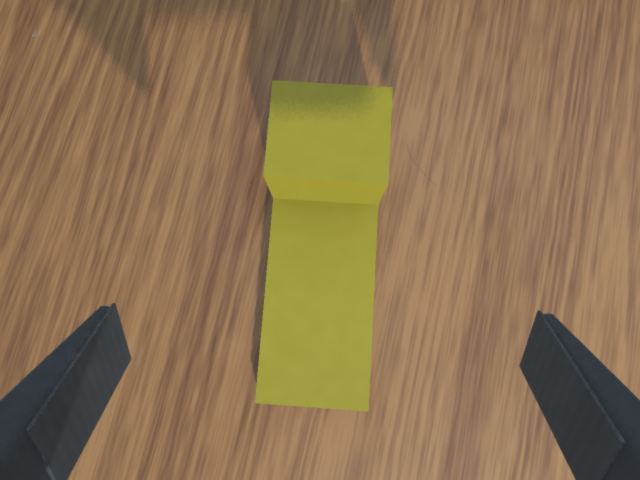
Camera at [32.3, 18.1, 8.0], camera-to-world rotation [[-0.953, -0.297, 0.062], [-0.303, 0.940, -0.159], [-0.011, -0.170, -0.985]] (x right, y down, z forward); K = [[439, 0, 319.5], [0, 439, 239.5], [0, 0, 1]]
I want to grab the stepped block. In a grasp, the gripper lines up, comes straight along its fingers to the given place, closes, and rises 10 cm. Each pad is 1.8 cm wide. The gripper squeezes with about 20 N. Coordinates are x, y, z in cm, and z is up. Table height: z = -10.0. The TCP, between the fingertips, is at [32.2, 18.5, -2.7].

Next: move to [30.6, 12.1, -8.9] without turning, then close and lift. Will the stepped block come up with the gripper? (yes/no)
no

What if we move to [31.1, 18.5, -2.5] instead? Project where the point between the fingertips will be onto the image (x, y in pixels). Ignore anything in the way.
[369, 352]

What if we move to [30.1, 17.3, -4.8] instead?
[409, 312]

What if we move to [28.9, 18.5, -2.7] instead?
[459, 379]

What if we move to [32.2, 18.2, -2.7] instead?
[328, 321]

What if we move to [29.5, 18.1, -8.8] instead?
[397, 339]

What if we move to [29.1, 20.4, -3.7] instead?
[419, 447]

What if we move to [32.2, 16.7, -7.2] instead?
[340, 279]
